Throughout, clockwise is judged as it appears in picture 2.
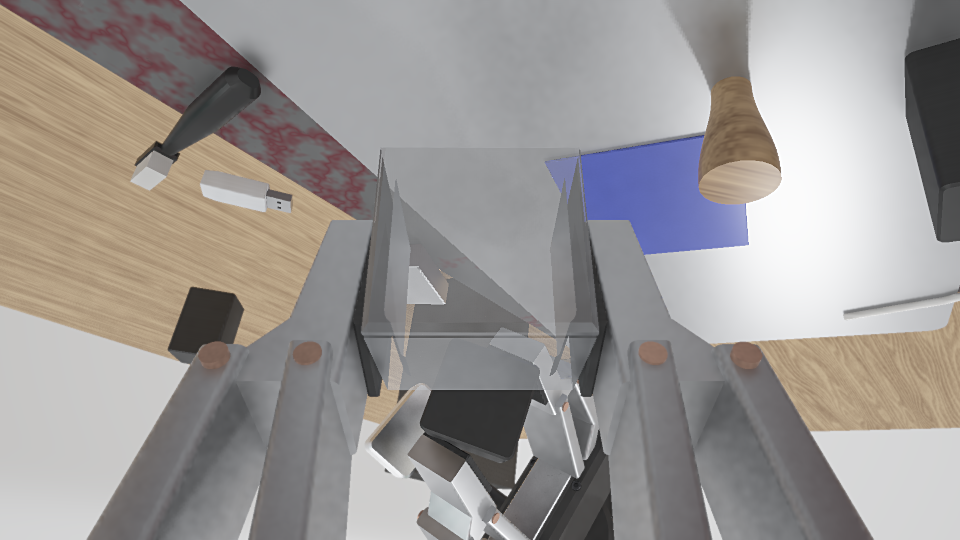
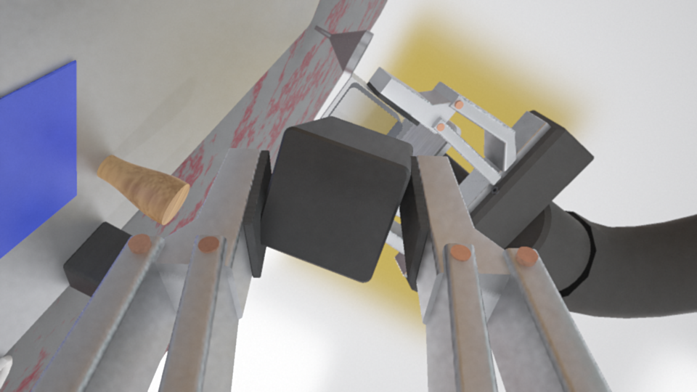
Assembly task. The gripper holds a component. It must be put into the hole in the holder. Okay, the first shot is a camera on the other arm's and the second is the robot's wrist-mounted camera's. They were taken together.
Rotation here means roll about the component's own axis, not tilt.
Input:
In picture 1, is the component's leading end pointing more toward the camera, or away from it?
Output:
Toward
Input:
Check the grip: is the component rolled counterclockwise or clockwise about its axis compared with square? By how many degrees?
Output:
Clockwise, 16 degrees
